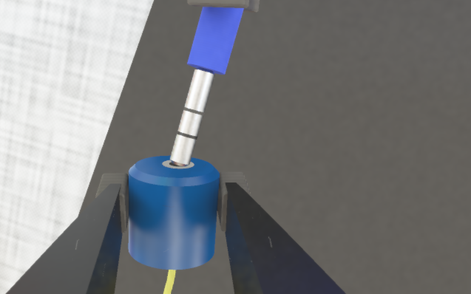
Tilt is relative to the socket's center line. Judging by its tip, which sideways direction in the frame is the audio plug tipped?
Left
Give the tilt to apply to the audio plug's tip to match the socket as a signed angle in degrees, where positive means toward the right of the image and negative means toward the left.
+13°
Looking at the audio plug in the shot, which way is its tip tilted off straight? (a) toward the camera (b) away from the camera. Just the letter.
a
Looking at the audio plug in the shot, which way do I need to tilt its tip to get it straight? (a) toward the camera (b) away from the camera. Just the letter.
b
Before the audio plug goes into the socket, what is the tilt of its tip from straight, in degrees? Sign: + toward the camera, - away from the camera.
+8°
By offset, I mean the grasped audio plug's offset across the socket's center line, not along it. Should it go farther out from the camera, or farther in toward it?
Farther out from the camera, 22.8 mm.
